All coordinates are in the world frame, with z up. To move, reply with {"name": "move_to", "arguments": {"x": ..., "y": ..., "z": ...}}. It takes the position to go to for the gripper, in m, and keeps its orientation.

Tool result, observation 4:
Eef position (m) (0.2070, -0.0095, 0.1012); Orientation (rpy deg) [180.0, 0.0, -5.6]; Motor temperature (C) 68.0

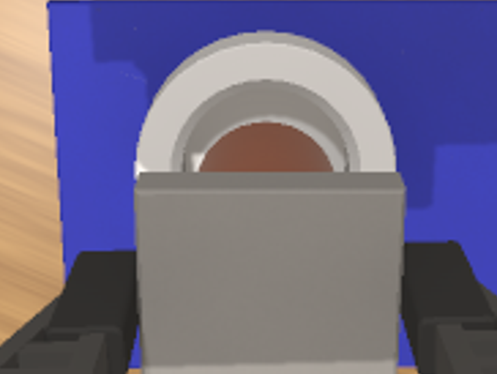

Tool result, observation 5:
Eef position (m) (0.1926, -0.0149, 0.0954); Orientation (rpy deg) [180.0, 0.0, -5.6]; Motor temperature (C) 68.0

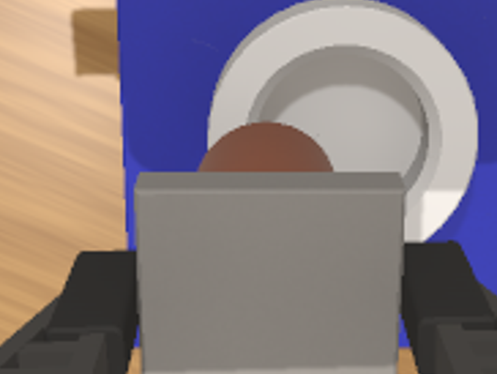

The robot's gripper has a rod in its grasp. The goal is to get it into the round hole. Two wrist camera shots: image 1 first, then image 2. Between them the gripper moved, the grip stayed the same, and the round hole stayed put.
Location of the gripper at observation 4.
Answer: (0.2070, -0.0095, 0.1012)
